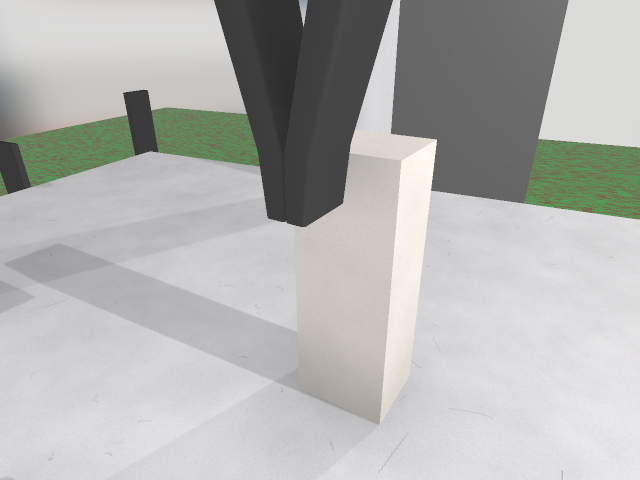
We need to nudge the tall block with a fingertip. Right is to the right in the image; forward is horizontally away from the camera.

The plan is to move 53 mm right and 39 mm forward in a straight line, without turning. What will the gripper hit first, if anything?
The tall block
